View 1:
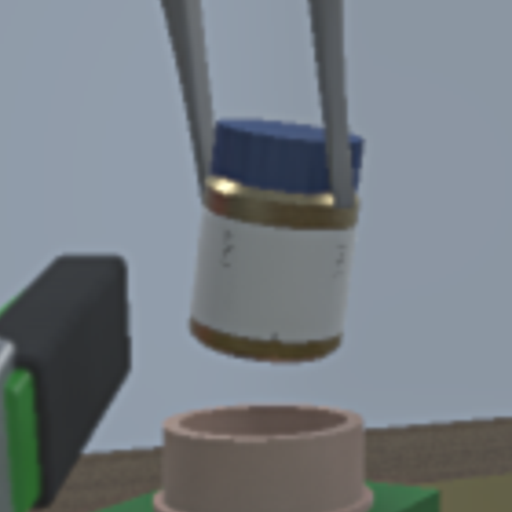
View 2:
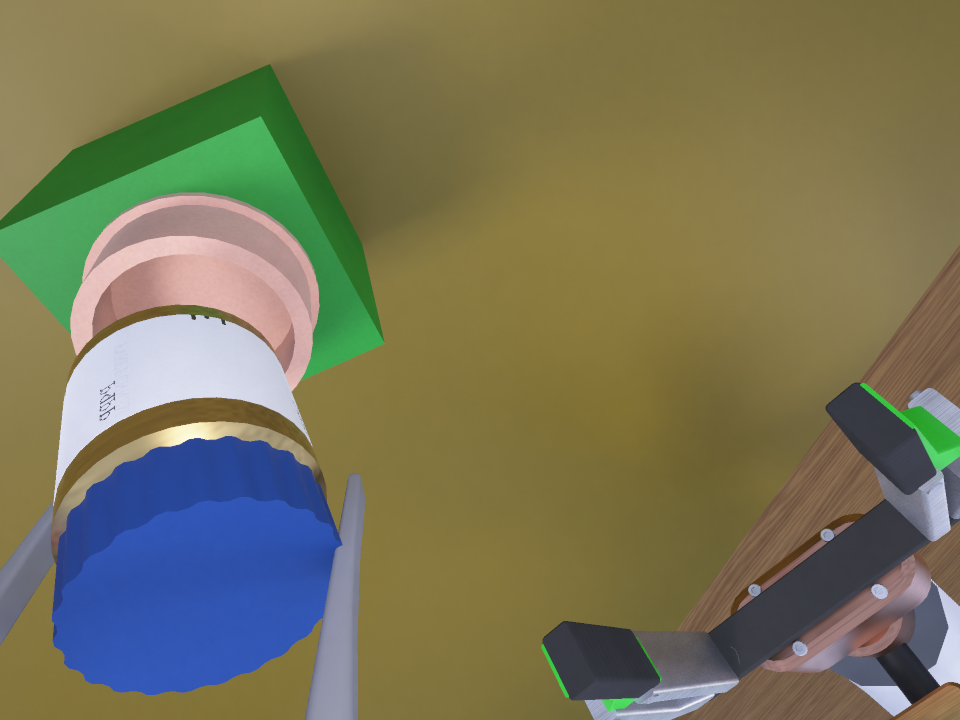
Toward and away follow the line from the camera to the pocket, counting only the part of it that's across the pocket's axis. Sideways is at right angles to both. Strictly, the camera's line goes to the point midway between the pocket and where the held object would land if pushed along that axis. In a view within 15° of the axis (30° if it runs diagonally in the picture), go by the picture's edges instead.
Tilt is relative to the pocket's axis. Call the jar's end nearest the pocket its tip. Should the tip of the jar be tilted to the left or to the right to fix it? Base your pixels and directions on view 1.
The tip should be tilted to the right.
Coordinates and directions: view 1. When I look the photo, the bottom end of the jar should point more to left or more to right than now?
right
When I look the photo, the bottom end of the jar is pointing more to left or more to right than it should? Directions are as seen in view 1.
left
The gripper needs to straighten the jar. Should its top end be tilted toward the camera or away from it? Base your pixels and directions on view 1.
away
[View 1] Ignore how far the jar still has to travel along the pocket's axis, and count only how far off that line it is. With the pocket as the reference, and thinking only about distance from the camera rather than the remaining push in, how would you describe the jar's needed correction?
Closer to the camera
